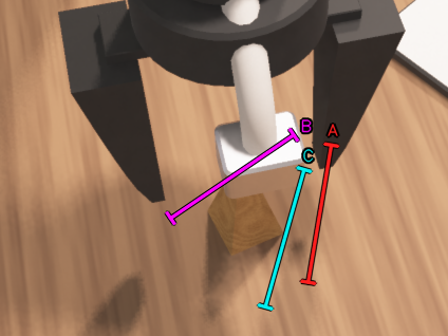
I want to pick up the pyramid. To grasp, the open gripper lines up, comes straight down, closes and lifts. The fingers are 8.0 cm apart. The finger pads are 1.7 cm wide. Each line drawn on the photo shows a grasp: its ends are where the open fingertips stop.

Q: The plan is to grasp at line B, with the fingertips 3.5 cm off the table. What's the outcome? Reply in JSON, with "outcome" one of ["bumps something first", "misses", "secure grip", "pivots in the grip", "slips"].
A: {"outcome": "secure grip"}
